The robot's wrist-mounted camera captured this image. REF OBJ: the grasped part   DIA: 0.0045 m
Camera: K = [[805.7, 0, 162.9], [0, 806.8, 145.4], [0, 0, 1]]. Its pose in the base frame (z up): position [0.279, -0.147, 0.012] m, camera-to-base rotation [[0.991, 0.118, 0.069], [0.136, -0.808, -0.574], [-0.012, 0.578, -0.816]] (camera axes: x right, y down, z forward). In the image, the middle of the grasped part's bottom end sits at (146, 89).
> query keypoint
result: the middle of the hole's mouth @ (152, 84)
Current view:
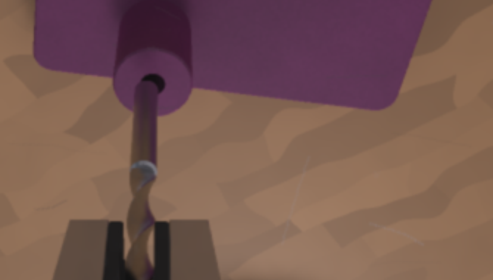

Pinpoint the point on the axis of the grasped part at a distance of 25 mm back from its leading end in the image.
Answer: (143, 164)
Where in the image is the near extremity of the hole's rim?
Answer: (153, 73)
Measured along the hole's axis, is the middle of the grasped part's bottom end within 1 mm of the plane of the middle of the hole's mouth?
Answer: no
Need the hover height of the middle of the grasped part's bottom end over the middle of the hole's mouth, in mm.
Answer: 3.0
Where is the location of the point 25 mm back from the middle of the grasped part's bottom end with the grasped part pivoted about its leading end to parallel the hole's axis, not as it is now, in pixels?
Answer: (141, 169)
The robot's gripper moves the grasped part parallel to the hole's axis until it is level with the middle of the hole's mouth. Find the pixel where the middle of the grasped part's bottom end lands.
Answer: (146, 81)
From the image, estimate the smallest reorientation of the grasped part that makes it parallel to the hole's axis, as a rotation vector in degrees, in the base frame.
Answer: [2, 0, 0]
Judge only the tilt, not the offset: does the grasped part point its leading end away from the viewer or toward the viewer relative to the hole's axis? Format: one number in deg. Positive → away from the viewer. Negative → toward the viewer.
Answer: +2.0
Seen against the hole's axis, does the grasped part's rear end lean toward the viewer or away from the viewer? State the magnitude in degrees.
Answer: 2.0 deg toward
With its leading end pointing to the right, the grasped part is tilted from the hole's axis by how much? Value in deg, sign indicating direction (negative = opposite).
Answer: -0.6
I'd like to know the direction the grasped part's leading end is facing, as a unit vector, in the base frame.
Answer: [-0.01, -0.04, -1.00]
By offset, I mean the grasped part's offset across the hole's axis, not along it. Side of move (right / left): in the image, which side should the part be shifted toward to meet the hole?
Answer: Right
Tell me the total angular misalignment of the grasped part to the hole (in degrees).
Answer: 2.1
